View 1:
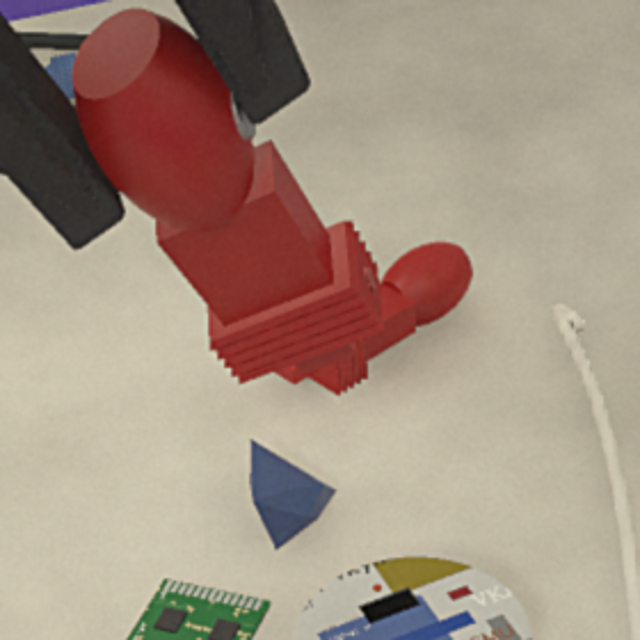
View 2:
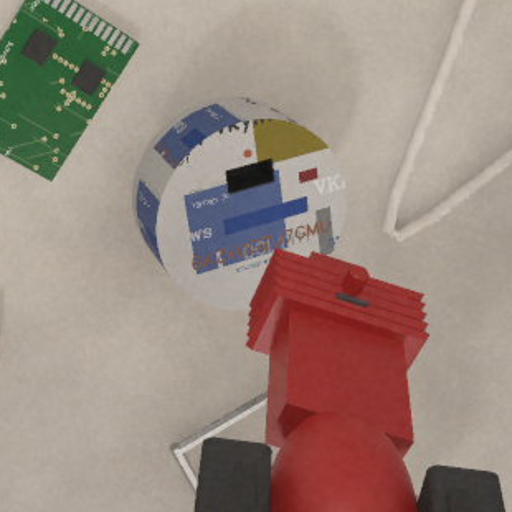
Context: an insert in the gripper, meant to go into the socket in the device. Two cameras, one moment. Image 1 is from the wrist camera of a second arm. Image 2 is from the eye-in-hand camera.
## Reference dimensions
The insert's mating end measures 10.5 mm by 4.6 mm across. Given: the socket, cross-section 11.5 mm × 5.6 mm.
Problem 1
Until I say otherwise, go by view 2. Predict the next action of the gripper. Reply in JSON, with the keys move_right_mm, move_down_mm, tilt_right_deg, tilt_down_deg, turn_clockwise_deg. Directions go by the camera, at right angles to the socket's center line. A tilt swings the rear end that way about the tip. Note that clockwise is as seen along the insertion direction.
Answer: {"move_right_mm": 8.2, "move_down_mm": 3.4, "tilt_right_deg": 24, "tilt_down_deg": -13, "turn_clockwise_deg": -25}

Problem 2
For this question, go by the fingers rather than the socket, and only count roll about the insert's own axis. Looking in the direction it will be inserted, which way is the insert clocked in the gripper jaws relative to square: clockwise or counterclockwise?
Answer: Clockwise

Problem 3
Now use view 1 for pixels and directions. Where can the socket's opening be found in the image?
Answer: (389, 605)

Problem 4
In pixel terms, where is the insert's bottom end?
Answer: (328, 354)

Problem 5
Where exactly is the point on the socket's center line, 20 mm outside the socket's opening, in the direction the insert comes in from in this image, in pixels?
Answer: (386, 532)

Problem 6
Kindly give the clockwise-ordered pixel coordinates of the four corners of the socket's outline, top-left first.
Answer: (359, 606), (408, 588), (419, 604), (370, 623)

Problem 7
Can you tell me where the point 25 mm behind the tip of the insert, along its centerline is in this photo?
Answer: (263, 263)

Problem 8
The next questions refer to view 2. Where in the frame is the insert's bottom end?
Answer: (334, 268)

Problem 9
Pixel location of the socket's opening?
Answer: (250, 176)

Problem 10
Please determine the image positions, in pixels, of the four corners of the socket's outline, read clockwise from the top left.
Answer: (226, 171), (271, 159), (274, 180), (229, 193)

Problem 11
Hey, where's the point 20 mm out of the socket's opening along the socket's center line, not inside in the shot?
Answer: (284, 205)

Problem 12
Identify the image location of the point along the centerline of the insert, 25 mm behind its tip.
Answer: (336, 364)

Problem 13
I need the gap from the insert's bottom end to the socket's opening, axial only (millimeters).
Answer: 60 mm

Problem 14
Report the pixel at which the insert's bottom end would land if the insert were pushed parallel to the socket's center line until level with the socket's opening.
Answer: (218, 166)

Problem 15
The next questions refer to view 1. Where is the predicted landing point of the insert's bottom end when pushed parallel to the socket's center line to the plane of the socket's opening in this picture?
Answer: (348, 603)

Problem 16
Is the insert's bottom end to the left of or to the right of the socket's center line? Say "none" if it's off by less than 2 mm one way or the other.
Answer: Left

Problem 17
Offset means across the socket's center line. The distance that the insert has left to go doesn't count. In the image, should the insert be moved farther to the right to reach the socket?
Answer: Yes
